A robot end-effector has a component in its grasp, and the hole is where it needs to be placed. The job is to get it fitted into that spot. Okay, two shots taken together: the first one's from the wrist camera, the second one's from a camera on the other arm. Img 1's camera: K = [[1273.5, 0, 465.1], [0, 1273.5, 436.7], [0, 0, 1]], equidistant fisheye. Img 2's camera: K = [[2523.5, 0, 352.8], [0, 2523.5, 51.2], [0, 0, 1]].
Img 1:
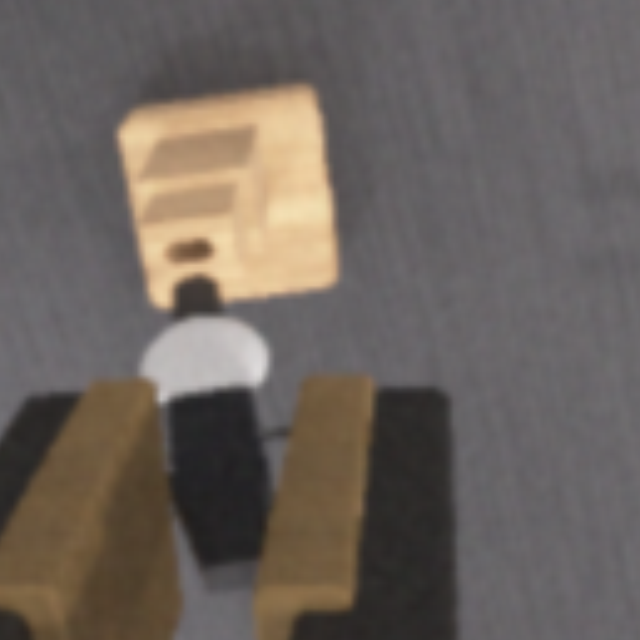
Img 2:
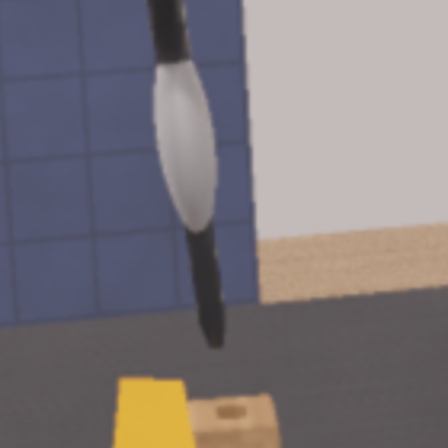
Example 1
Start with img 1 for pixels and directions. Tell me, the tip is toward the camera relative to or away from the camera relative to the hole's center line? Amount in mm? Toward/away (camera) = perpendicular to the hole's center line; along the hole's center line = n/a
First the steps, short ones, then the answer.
Img 1: tip at [194, 279], hole at [189, 251]
Img 2: tip at [216, 343], hole at [231, 411]
Let g be the gap along the axis, d the offset away from img 1's camera, and s the offset to the right in img 1
s ≈ 1.5 mm
In img 1 it looks 3.4 mm out along the axis: 0.35 g + 0.94 d - 0.01 s = 3.4
In img 2 it looks 7.2 mm out along the axis: 0.97 g + 0.09 d - 0.22 s = 7.2
Solving: g = 7.7 mm, d = 0.8 mm
Answer: 0.8 mm away
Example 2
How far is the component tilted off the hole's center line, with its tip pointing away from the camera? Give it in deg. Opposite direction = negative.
-2
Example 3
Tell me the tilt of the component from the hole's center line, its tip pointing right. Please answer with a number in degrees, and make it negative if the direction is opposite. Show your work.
Tip at [194, 279]
50 mm back along its center line: [222, 496]
If it were straight, that would be at [148, 468]
The difference has a component of 79.1 px right
At about 10.31 px/mm, that's 79.1 / 10.31 = 7.7 mm
Its rear end leans asin(7.7 / 50) = 9° that way, so its tip points left
Answer: -9
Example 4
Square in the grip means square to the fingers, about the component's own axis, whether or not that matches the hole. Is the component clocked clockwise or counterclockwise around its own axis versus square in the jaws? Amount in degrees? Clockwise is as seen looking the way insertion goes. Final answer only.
3° counterclockwise
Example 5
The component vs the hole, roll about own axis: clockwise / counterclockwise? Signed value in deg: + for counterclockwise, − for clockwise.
-2
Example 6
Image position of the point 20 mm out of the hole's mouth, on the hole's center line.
[174, 307]
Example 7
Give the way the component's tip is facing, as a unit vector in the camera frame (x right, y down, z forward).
[-0.24, -0.53, 0.82]
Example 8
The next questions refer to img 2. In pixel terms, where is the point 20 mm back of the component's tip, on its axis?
[189, 164]
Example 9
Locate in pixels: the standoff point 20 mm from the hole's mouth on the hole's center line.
[221, 227]
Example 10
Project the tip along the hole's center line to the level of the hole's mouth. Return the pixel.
[220, 414]
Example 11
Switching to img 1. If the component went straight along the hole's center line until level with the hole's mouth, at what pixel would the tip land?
[199, 259]
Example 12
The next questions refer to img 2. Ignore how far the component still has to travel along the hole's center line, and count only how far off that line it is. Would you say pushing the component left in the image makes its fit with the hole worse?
Yes
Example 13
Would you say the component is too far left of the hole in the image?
Yes
